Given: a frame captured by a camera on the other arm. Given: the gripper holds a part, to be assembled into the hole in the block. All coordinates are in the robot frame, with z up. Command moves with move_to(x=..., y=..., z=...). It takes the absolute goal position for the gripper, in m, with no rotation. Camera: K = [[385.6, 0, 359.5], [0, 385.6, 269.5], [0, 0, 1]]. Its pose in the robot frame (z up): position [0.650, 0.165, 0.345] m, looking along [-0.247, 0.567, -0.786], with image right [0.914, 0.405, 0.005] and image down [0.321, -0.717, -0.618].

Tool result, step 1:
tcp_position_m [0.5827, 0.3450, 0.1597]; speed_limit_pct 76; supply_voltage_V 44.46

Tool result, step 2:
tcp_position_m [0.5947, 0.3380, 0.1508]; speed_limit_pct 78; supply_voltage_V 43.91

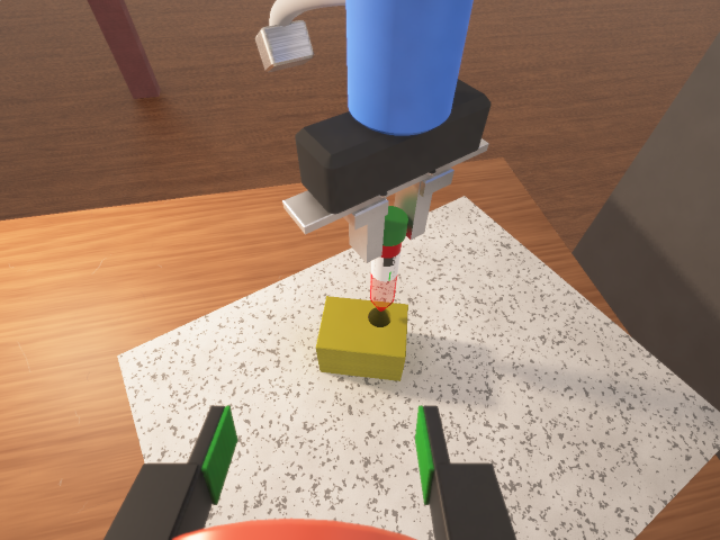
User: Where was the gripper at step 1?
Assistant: [0.5827, 0.3450, 0.1597]
